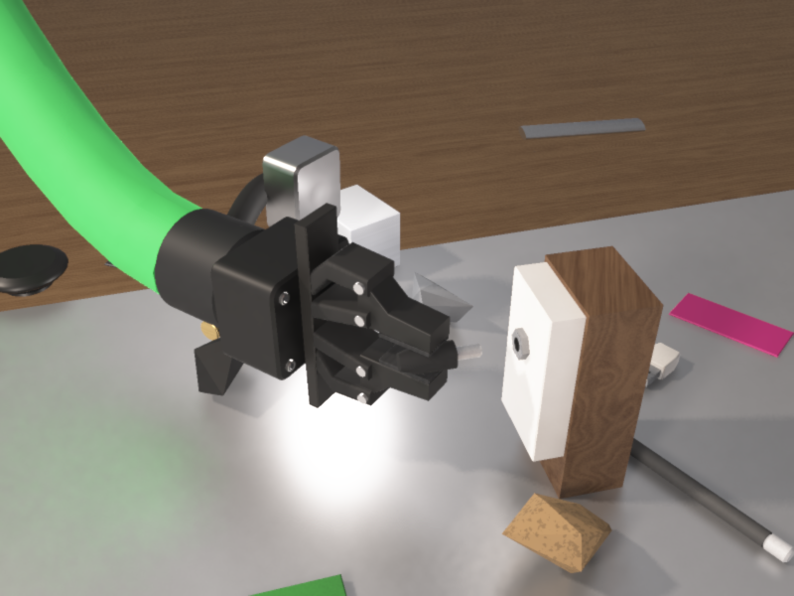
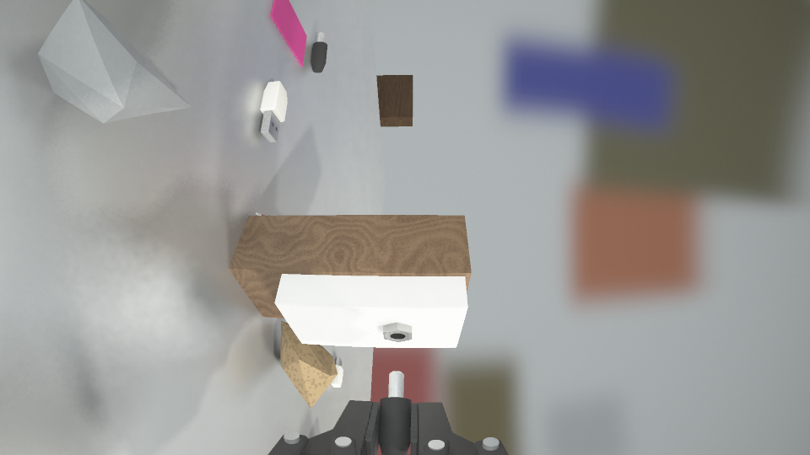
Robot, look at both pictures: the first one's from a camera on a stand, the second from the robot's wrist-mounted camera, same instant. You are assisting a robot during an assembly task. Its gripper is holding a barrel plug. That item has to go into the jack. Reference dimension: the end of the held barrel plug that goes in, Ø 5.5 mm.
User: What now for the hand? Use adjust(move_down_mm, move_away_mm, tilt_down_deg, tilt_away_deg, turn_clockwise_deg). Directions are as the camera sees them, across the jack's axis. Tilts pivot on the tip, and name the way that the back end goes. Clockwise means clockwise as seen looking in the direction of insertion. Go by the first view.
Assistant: adjust(0.0, 0.0, 0, 0, 0)
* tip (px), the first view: x=480, y=350
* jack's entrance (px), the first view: x=516, y=344
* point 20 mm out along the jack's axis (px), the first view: x=468, y=351
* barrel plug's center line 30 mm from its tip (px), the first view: x=406, y=361
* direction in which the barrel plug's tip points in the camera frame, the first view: [0.97, -0.13, 0.19]
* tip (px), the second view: x=396, y=372
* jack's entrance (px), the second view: x=397, y=336
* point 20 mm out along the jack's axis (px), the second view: x=396, y=384
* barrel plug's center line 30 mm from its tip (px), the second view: x=394, y=451
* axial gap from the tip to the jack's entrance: 15.1 mm
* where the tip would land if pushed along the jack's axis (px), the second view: x=397, y=336
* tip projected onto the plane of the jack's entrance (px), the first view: x=516, y=344
